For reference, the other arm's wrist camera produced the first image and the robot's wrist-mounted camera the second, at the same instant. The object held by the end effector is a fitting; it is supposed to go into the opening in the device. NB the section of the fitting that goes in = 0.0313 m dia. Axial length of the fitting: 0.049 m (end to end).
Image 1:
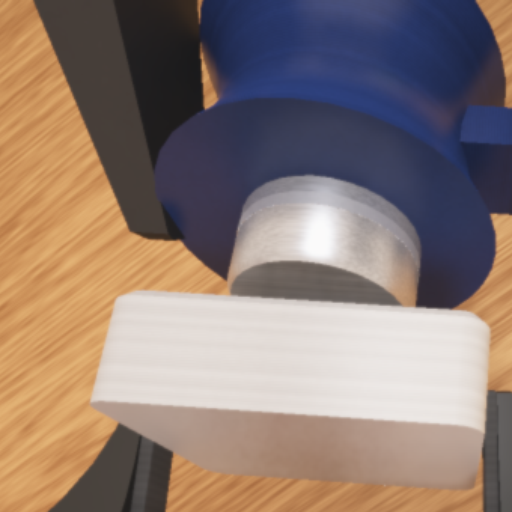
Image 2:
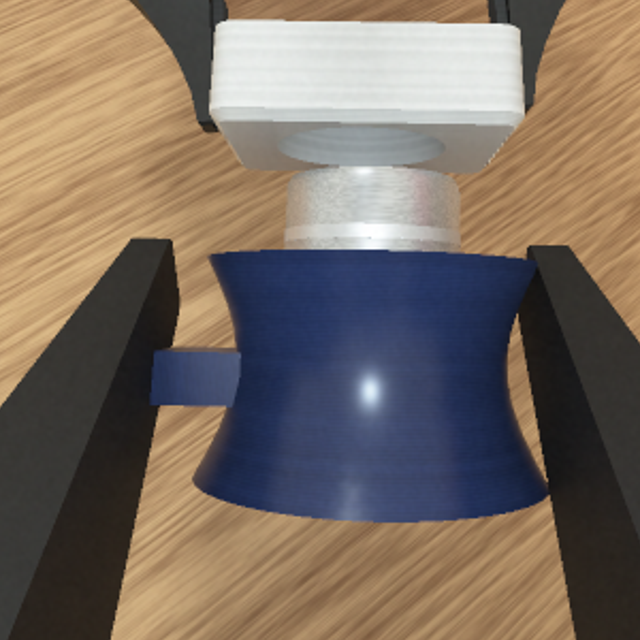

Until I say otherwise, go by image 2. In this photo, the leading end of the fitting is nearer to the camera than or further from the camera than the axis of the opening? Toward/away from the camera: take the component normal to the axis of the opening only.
nearer
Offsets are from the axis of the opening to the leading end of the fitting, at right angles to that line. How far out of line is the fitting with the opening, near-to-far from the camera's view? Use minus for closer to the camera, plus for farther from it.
-2.7 mm
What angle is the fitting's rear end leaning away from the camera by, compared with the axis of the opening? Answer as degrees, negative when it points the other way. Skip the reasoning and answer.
2
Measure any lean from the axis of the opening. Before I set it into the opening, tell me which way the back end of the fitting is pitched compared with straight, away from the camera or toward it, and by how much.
Away from the camera by 2°
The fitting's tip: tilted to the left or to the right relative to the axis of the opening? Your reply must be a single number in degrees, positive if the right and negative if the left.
0
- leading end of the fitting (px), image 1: (322, 314)
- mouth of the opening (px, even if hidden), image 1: (332, 357)
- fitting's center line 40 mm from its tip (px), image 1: (351, 129)
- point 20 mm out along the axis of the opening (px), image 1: (346, 255)
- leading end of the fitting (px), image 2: (372, 180)
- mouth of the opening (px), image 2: (361, 149)
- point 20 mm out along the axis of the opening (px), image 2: (360, 256)
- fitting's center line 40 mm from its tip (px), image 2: (370, 415)
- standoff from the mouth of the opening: 6.5 mm
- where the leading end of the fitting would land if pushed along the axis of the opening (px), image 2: (372, 145)
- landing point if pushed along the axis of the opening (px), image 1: (317, 349)
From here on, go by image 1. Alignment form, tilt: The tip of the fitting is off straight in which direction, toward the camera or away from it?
The tip is off straight by 2° toward the camera.
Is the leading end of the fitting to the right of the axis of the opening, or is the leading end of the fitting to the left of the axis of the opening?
left
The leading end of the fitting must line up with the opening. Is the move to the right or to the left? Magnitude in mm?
right, 2.8 mm
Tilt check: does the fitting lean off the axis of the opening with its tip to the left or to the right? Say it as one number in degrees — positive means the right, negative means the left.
-1
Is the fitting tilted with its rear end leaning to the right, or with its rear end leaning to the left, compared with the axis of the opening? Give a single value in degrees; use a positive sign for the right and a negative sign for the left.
1
